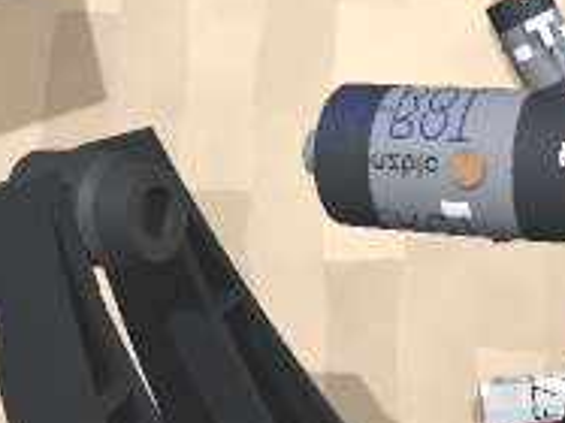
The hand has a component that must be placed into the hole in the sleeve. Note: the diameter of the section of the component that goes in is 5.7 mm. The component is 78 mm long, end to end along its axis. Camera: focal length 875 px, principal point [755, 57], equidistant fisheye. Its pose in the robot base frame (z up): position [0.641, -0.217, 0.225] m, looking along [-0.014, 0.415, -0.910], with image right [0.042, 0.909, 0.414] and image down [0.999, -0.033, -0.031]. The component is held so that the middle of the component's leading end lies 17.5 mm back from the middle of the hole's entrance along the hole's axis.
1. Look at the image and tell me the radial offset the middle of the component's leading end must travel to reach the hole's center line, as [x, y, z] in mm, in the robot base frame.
[6.4, -4.8, 9.0]
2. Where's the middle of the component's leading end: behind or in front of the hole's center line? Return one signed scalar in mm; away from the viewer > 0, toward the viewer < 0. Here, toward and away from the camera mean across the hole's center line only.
9.3
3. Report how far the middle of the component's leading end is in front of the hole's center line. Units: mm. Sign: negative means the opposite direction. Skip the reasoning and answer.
-9.3
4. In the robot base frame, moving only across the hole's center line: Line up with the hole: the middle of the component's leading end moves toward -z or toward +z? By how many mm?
+z, 9.0 mm
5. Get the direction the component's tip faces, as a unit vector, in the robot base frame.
[-0.06, -0.89, -0.45]
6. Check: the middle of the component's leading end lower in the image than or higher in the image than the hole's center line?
Higher
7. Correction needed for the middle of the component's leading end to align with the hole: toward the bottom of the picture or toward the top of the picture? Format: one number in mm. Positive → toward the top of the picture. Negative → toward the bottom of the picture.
-7.6
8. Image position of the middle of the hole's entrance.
[158, 212]
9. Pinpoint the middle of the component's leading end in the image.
[314, 151]
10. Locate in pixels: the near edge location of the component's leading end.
[302, 150]
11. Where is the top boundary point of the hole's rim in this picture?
[157, 185]
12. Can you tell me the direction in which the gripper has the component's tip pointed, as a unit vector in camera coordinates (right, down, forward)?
[-1.00, -0.02, 0.04]
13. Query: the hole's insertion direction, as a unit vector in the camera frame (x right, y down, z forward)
[-1.00, 0.04, 0.06]
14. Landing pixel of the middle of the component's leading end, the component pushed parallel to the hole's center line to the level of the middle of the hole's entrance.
[204, 151]
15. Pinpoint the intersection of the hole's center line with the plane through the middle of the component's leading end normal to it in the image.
[271, 218]
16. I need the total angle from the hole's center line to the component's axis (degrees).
4°
